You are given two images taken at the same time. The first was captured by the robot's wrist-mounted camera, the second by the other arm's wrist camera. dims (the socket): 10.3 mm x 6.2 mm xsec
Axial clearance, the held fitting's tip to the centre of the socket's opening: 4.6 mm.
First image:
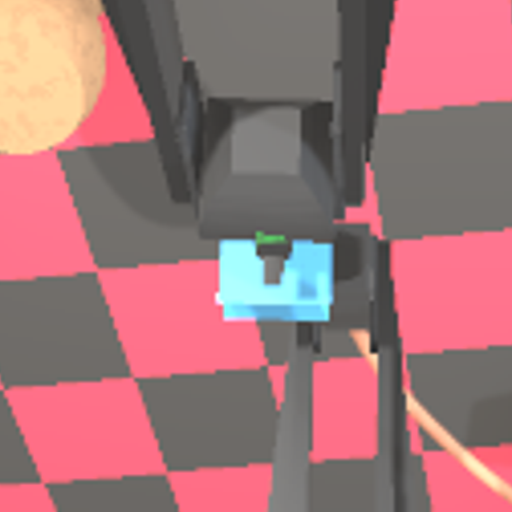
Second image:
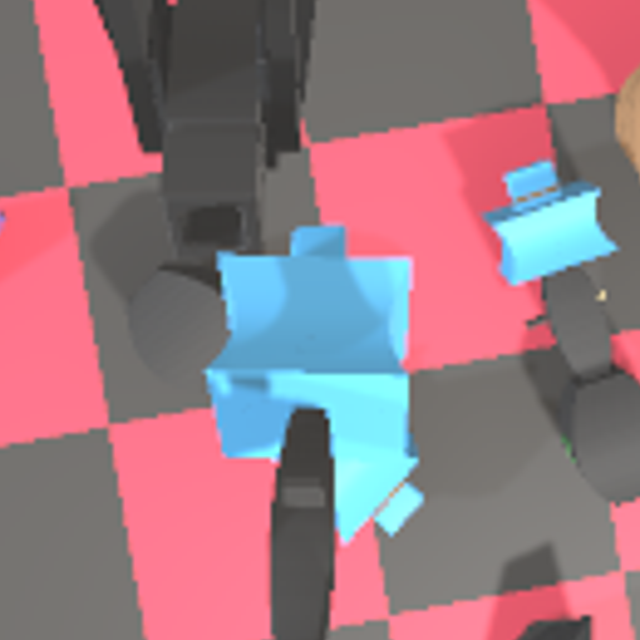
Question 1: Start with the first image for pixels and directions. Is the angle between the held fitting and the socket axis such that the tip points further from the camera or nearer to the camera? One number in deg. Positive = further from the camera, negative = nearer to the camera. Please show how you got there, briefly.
If it were straight, the held fitting would be seen about 17° from end-on
It's seen about 15° from end-on
Its tail end leans 17 - 15 = 2° nearer to the camera, so its tip points further from the camera
Answer: 2
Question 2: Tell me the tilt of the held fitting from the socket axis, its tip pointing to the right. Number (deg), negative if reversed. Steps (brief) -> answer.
Tip at (279, 271)
50 mm back along its center line: (270, 186)
If it were straight, that would be at (255, 178)
The difference has a component of 14.5 px to the right
At about 6.71 px/mm, that's 14.5 / 6.71 = 2.2 mm
Its tail end leans asin(2.2 / 50) = 3° that way, so its tip points to the left
Answer: -3
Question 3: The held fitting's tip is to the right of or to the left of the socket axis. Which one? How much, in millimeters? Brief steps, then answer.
Tip at (279, 271), socket at (344, 255)
Gap along the axis ≈ 4.6 mm
Pushed straight in, it lands at (281, 277)
Its miss has a component of 65.9 px to the left
Scale that way ≈ 5.2 px/mm
Offset = 65.9 / 5.2 = 12.7 mm
Answer: 12.7 mm left
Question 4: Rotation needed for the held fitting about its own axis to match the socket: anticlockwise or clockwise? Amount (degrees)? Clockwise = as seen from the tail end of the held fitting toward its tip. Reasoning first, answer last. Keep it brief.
Across its tip, its midline runs from (264, 270) to (294, 271)
Matched to the socket, that would run from (264, 270) to (294, 271)
So it's rolled about 0°
Answer: 0°
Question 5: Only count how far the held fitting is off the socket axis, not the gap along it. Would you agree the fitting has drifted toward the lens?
Yes
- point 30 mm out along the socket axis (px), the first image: (340, 204)
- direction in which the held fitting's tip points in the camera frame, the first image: [-0.05, 0.34, 0.94]
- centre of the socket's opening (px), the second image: (213, 229)
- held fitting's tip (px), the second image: (320, 245)
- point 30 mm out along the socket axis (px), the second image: (200, 495)
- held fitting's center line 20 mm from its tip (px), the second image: (310, 422)
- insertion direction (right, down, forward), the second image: [-0.03, -0.83, 0.56]
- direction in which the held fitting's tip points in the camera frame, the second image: [0.02, -0.81, 0.58]
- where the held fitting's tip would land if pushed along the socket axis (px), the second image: (321, 207)
